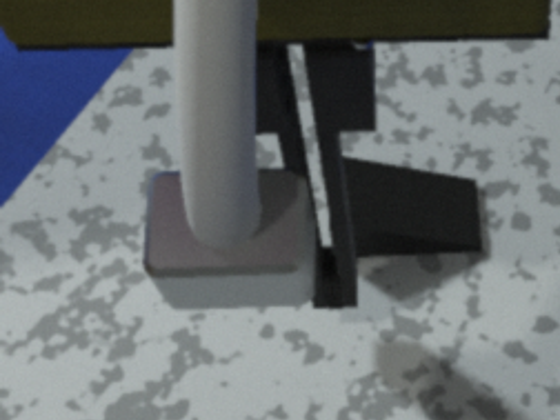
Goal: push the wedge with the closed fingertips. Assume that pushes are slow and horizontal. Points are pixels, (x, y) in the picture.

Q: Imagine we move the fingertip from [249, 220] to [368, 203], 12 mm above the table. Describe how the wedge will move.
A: It slides along with almost no turn.
